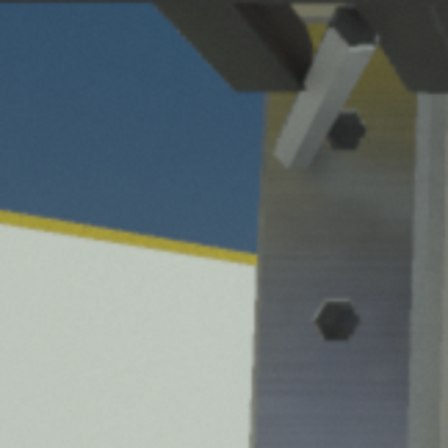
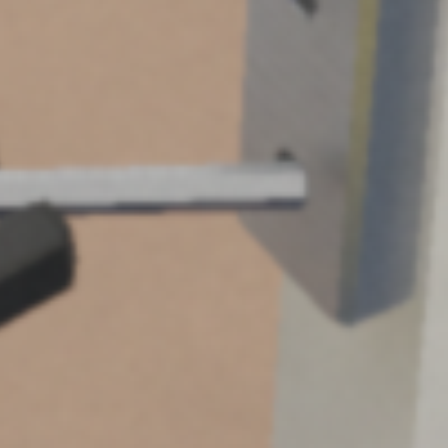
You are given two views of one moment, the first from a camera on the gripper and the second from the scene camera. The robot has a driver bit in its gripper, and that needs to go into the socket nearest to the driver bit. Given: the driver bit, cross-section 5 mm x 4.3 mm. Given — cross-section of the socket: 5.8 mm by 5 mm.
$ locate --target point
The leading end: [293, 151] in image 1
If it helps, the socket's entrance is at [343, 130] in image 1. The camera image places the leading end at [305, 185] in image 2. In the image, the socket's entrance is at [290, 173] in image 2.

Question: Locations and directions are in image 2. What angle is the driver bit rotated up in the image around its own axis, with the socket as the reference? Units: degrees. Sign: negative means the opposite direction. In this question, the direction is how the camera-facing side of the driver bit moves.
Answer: +15.1
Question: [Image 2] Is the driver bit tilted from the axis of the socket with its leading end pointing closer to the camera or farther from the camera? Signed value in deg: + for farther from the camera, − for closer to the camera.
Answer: -21.0
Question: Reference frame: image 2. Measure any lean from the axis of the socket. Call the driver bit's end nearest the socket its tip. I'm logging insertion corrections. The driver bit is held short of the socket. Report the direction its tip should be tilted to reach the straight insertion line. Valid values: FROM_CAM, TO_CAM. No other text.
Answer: FROM_CAM
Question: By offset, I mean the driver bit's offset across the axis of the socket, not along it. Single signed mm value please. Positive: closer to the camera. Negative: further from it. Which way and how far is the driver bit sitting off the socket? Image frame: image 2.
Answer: 6.2
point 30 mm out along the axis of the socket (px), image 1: [232, 38]
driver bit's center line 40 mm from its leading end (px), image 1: [348, 41]
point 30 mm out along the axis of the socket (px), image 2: [48, 276]
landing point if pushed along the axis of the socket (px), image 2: [321, 178]
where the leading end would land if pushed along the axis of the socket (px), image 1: [300, 156]
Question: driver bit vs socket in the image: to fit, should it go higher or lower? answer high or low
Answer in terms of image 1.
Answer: high
